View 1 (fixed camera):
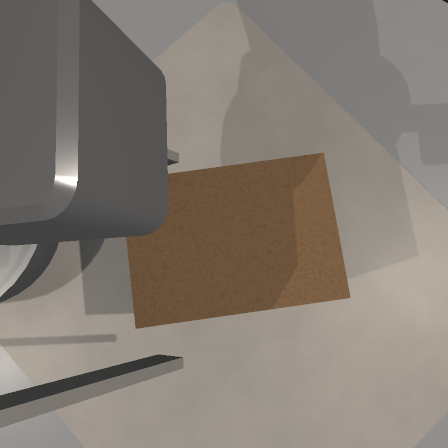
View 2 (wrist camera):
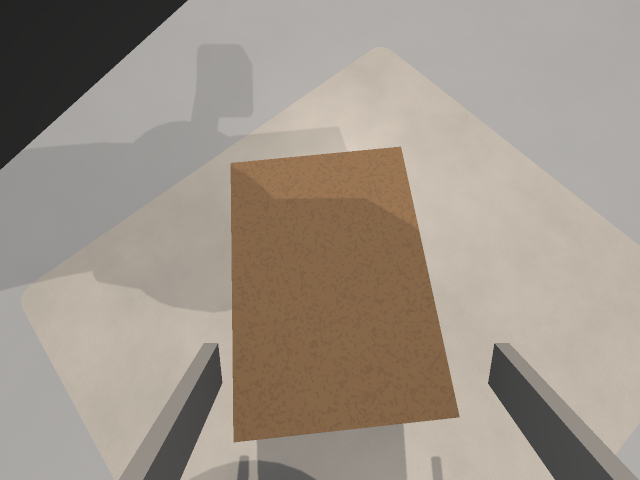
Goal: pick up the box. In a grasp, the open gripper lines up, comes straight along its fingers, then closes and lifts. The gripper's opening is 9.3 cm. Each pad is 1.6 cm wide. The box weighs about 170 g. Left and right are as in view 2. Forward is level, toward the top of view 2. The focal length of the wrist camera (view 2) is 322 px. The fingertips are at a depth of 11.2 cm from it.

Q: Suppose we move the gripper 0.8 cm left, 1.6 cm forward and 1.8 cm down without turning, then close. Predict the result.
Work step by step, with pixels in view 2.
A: Open fingertips: (219, 318) and (442, 318)
Their height above the table: 6.7 cm
Way in: clear.
The fingers overlap it by 2.9 cm from their tips.
Width at the pads: 7.5 cm
Once gripped, the pads press on it about 5° from head-on.
Weight: about 170 g
Center of mass: (328, 292)
The pads can hold that.
Answer: It's held firmly, and lifts cleanly.

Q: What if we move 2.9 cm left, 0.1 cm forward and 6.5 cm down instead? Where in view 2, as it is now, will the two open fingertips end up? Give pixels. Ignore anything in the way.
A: (205, 355) and (377, 356)

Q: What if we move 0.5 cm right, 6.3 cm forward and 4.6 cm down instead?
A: (267, 236) and (438, 235)

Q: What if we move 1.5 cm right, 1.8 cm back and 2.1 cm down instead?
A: (271, 408) and (509, 409)

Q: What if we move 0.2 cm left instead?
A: (216, 361) and (484, 361)

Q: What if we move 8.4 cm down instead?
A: (264, 357) and (421, 357)
